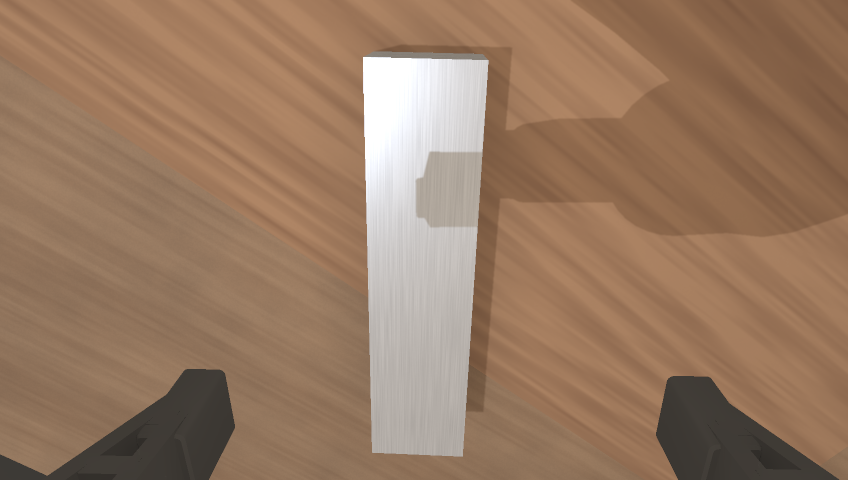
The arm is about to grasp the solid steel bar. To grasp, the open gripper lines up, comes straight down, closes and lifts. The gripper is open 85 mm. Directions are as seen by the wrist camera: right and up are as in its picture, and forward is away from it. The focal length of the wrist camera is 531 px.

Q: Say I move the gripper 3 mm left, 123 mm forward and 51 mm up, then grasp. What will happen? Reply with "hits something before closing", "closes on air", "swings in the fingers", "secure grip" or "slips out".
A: swings in the fingers
